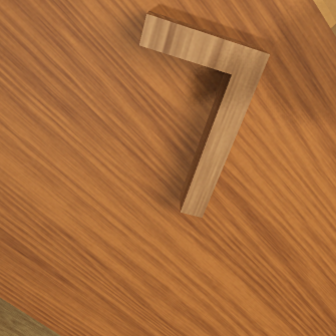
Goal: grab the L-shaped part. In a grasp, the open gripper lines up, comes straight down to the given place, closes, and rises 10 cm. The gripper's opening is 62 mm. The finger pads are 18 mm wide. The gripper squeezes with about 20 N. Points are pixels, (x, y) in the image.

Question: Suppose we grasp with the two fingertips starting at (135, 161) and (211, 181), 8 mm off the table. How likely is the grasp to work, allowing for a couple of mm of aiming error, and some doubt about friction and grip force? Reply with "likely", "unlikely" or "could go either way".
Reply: could go either way
